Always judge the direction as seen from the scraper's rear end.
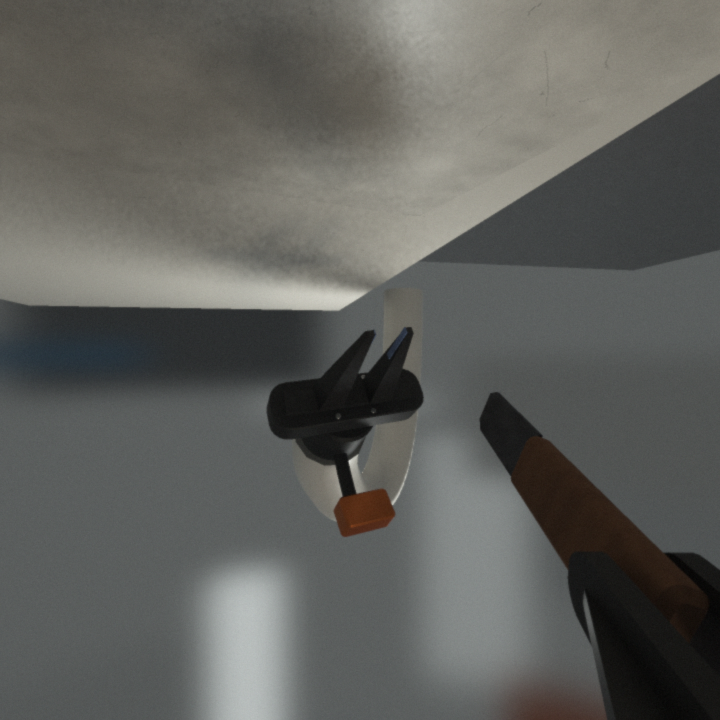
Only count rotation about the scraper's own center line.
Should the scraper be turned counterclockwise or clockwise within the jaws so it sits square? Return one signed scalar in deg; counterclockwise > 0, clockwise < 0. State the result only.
20
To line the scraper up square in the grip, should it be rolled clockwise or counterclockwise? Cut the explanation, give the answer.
Counterclockwise
